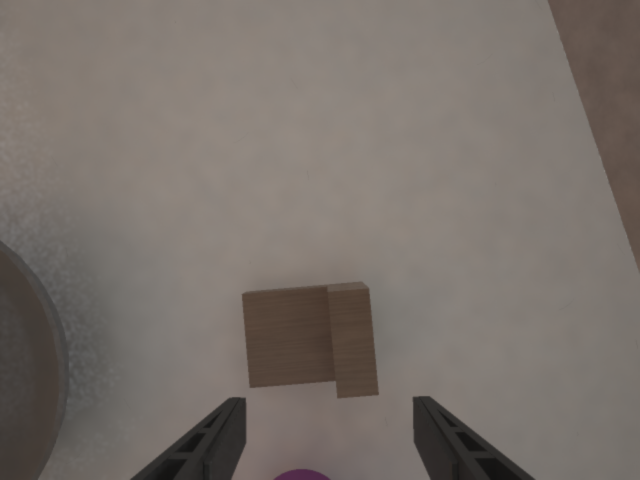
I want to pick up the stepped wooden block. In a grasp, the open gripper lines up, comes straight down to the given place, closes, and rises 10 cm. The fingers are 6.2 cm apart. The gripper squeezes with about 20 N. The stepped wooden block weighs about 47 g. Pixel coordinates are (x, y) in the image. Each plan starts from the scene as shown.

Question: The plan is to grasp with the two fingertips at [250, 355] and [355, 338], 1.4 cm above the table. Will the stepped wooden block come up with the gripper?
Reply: No

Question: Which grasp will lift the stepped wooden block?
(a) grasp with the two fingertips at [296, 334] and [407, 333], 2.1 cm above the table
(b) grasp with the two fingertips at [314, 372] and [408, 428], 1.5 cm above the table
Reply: (a)

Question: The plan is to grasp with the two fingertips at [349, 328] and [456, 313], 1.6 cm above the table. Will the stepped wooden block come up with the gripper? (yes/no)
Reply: no

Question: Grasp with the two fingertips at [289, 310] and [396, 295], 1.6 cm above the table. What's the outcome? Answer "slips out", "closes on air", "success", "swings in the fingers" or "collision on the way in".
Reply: success

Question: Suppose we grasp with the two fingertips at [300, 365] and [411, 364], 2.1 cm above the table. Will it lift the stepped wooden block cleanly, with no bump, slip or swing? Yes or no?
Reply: Yes

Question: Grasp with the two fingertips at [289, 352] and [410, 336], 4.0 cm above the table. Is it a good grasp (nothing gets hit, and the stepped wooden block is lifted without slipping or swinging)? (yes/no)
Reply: no

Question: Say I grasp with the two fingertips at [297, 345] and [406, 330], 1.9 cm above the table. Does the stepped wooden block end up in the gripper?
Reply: Yes

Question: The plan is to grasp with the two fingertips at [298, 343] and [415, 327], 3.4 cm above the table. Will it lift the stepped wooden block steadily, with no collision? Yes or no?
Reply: Yes
